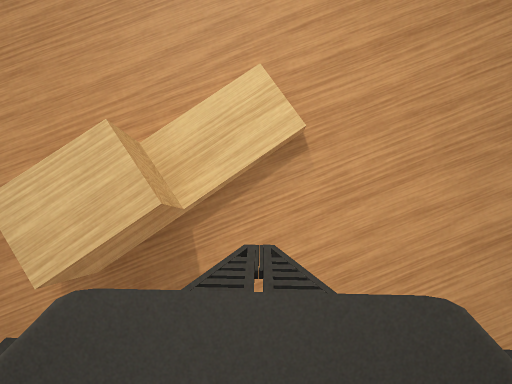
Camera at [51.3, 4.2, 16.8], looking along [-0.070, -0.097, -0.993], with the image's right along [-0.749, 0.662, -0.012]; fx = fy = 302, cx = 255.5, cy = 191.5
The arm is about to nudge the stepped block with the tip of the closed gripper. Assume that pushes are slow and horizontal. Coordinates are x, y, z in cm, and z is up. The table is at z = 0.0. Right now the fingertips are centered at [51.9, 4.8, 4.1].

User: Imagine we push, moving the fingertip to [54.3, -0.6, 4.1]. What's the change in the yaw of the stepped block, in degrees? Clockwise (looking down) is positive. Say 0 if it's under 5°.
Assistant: 0

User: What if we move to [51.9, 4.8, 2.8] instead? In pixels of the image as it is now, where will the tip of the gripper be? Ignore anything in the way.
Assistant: [259, 246]

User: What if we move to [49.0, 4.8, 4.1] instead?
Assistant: [310, 202]
